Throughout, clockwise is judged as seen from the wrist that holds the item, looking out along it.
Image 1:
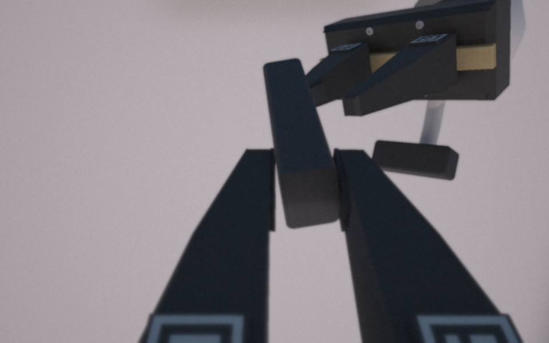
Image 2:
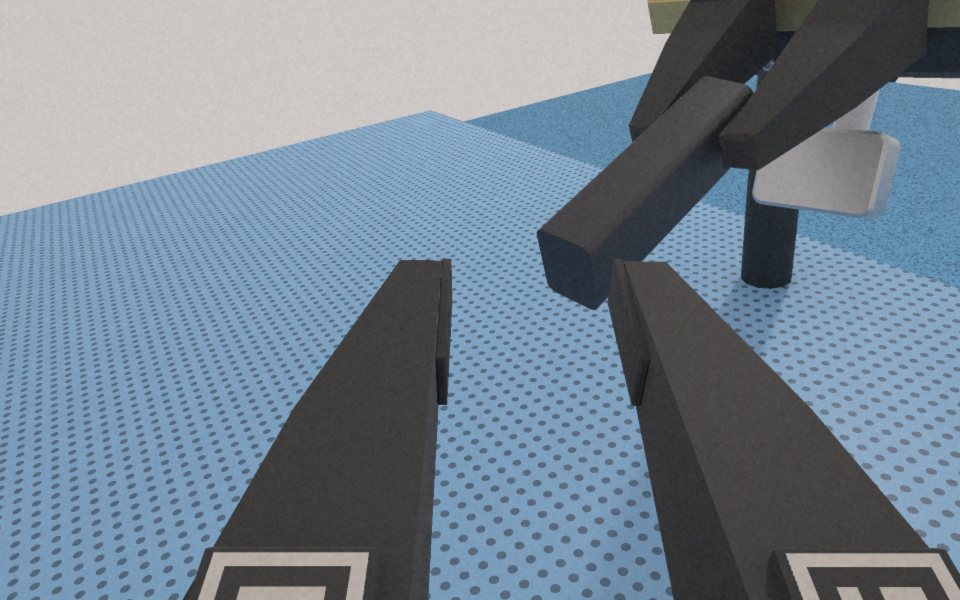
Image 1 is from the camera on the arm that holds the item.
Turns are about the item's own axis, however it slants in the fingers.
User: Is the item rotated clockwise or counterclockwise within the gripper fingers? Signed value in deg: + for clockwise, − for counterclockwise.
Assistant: -9
